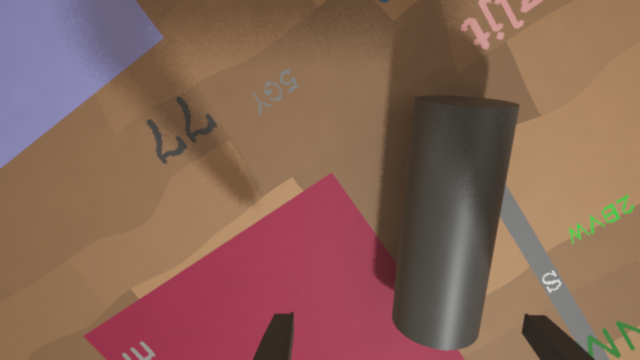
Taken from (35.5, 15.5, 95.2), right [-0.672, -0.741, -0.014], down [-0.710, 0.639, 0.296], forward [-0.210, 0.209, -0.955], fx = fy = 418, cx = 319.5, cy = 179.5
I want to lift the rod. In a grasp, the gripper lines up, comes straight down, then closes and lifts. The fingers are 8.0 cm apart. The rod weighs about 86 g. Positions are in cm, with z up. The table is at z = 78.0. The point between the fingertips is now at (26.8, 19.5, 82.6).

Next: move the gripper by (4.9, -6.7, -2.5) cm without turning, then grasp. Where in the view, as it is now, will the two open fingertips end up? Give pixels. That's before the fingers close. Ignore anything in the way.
(343, 79) and (572, 79)

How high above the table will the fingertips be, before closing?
2.1 cm

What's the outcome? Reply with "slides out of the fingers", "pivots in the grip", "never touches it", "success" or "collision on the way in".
never touches it
